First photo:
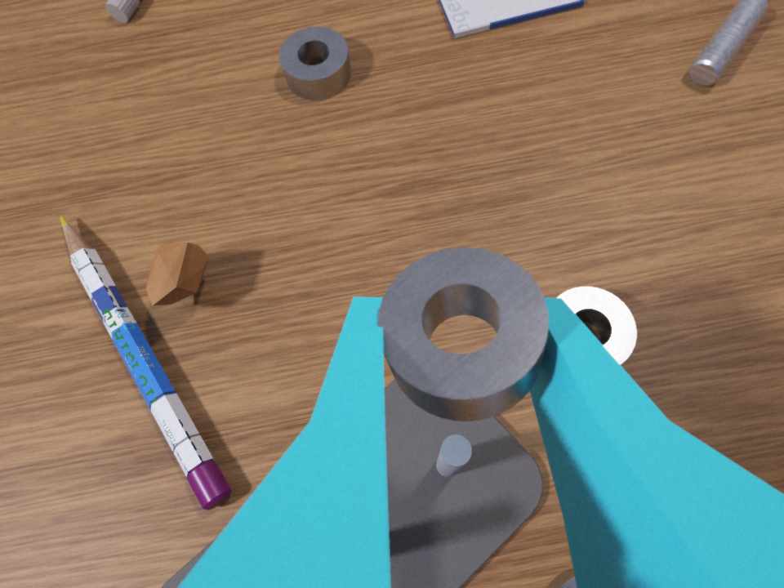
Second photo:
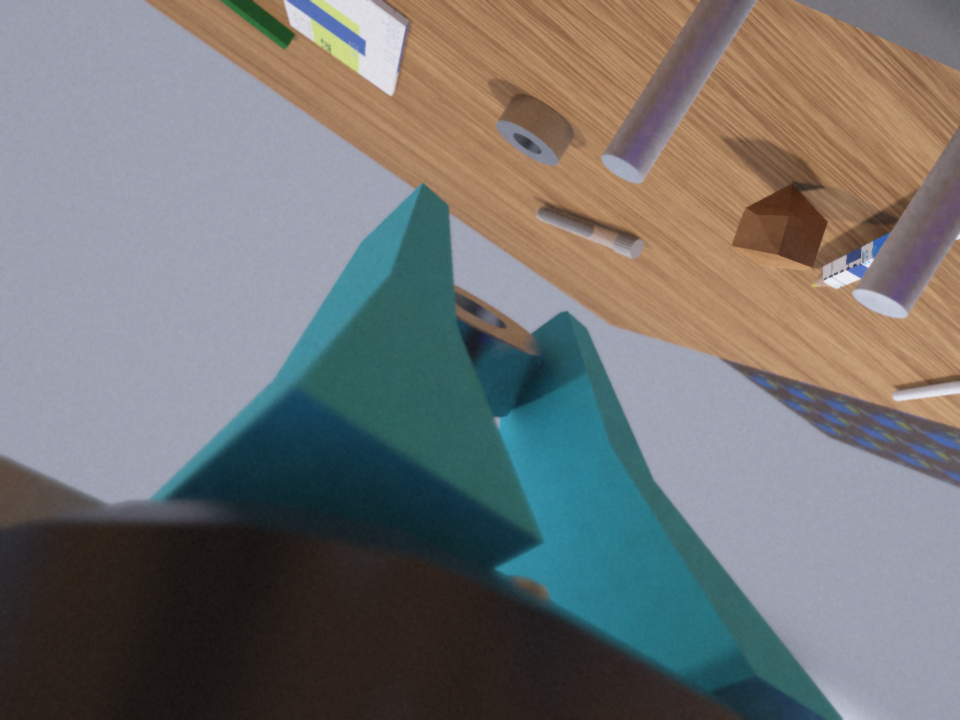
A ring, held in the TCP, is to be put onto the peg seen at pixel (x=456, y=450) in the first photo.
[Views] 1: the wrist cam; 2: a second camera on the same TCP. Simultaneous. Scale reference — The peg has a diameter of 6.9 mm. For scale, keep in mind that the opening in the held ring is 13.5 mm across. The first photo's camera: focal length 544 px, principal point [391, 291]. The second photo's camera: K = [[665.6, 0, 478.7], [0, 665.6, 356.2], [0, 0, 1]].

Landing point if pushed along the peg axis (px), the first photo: [456, 377]
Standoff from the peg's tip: 27.7 mm
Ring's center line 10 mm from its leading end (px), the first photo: [461, 323]
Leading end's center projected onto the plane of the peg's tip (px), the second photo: [561, 165]
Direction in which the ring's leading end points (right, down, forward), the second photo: [0.50, -0.84, -0.20]

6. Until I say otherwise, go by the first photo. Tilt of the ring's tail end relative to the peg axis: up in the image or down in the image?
Up
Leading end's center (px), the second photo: [472, 307]
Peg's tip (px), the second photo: [621, 169]
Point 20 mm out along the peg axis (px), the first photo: [462, 440]

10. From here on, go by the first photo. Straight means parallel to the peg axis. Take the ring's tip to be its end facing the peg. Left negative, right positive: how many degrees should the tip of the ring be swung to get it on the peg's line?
-6°

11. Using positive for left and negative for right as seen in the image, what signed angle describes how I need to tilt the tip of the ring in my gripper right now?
6°
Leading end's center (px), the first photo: [464, 346]

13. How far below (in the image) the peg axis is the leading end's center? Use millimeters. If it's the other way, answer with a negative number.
-16.6

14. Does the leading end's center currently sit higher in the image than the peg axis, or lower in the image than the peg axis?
Higher
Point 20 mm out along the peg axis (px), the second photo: [547, 286]

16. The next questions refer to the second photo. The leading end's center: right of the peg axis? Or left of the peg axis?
Left

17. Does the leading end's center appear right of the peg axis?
No

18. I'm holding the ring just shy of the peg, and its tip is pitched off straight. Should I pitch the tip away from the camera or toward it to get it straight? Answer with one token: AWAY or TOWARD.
AWAY

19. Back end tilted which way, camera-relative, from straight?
Away from the camera.
